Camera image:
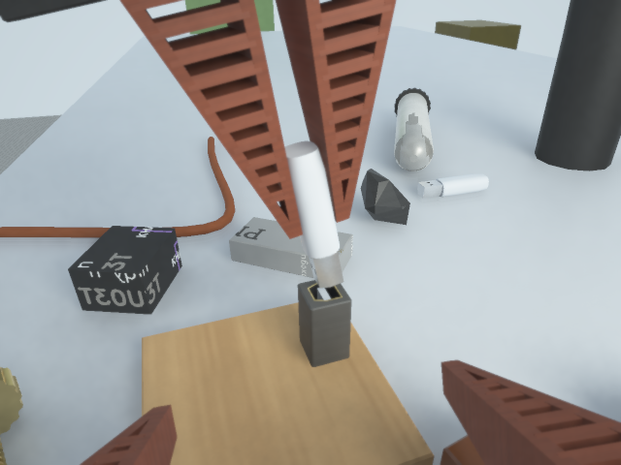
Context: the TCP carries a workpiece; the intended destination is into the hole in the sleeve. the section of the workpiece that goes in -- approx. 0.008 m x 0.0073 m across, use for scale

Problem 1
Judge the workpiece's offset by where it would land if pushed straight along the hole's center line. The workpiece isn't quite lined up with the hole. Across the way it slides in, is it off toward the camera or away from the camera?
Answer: away
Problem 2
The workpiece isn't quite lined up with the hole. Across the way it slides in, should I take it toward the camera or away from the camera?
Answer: toward
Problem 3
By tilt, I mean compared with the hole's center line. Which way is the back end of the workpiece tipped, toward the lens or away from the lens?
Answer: Toward the lens
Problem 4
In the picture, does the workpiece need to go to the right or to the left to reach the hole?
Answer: It needs to go to the left.
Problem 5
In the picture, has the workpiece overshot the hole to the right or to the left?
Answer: It has overshot to the right.
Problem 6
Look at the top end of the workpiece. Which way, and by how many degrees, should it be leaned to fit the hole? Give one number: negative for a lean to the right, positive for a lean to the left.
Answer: -10°
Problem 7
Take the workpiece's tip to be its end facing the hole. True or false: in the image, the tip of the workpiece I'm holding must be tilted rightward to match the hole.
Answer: False
